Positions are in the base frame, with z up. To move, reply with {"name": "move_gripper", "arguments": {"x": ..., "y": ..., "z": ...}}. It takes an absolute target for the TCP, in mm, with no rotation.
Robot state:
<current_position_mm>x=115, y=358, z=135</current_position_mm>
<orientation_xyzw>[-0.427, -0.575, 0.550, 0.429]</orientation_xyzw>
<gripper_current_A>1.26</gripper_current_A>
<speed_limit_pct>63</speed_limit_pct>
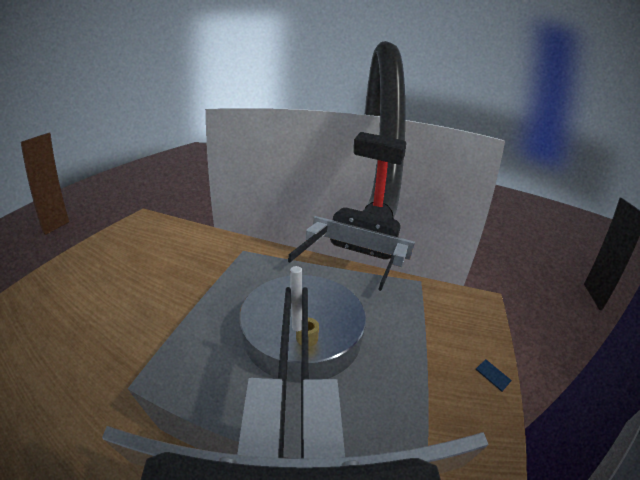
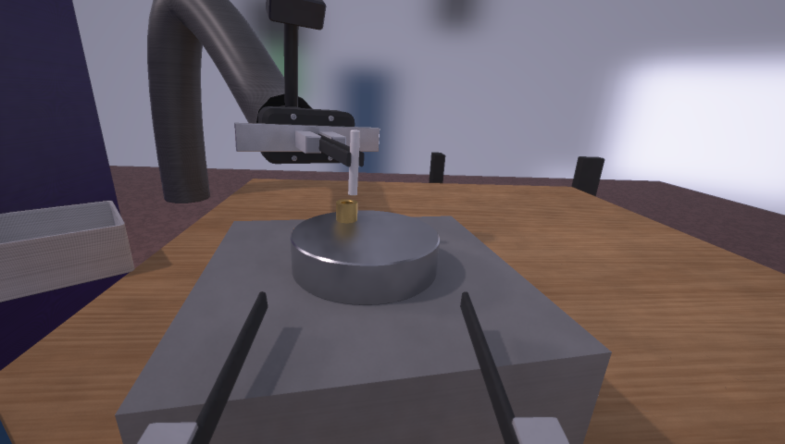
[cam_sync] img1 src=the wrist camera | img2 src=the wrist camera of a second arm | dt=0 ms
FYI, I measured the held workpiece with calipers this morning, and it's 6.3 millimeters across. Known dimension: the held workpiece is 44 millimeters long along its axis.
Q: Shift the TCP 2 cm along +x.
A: {"name": "move_gripper", "arguments": {"x": 135, "y": 358, "z": 135}}

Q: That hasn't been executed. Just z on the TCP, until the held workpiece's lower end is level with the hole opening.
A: {"name": "move_gripper", "arguments": {"x": 115, "y": 358, "z": 132}}
